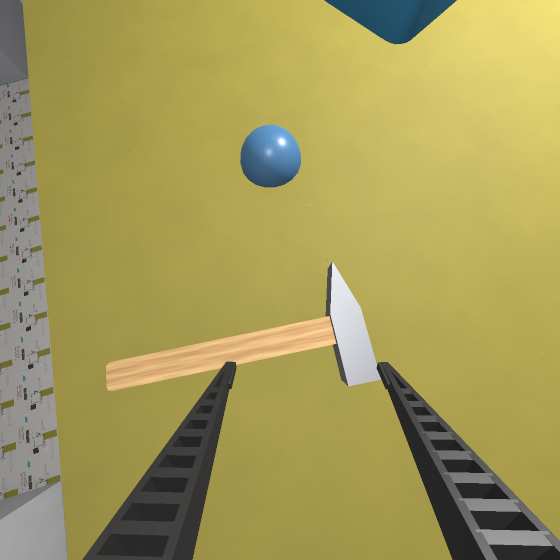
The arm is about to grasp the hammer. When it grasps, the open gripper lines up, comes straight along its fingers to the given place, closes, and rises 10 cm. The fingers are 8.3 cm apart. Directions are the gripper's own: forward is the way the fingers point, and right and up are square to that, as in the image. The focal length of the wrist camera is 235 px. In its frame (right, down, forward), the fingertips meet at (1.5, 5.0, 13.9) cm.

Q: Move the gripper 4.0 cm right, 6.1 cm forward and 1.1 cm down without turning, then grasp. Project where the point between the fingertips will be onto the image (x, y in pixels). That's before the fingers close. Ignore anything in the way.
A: (347, 317)

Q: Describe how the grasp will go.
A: The fingers miss it, and close on air.

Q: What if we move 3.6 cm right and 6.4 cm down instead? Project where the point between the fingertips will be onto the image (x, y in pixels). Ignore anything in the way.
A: (354, 429)

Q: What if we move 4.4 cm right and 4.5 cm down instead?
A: (370, 412)
